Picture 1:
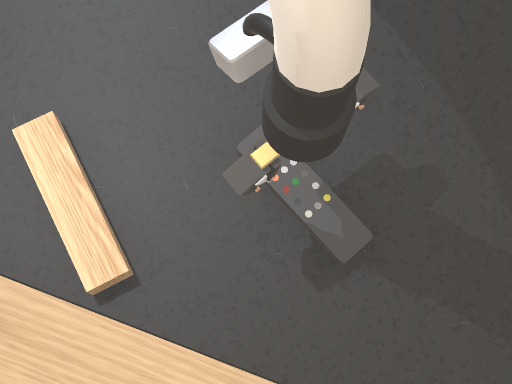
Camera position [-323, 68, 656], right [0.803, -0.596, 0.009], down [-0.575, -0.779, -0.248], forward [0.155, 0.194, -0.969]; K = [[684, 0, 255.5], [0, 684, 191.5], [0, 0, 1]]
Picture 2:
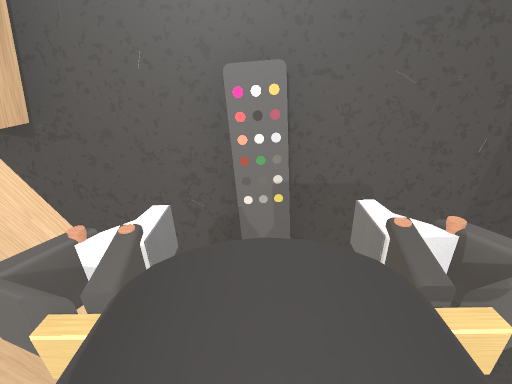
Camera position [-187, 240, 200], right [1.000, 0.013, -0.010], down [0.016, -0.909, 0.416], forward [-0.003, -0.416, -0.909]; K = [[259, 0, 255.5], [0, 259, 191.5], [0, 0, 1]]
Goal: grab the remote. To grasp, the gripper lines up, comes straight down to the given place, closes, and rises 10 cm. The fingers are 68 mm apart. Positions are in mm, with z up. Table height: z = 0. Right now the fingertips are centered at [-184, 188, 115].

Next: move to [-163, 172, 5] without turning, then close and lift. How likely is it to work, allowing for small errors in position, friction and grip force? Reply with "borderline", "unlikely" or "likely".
unlikely

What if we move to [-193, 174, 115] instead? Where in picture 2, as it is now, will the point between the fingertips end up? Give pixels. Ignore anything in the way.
[241, 252]

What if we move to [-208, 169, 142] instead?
[188, 316]

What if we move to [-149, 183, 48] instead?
[317, 174]

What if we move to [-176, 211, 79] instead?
[280, 142]

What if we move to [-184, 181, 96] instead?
[262, 214]

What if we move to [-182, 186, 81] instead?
[265, 191]

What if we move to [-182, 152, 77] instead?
[263, 241]

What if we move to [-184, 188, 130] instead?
[263, 246]
